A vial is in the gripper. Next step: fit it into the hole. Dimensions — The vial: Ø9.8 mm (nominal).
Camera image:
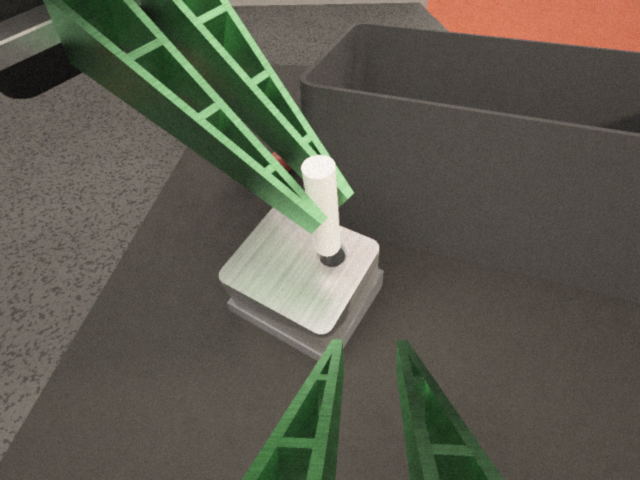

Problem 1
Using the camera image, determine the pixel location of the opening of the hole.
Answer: (331, 254)

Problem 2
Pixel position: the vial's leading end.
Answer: (327, 246)

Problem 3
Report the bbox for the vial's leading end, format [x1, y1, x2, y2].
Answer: [315, 237, 339, 256]

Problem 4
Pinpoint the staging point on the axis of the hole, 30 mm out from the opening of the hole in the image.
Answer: (325, 204)

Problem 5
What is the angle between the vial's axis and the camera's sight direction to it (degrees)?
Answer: 35°

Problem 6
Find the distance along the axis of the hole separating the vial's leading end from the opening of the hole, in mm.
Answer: 7.2 mm

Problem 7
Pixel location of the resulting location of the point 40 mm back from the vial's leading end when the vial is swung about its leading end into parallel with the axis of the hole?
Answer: (317, 168)

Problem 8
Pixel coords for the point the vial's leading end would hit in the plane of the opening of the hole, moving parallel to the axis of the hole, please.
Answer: (328, 257)

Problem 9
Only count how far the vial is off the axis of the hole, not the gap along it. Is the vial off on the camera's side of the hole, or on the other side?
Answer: the camera's side

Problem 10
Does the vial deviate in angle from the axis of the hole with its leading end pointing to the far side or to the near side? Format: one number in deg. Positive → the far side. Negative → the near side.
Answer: 0

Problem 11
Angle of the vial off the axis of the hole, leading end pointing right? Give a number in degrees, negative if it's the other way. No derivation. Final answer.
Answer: -1
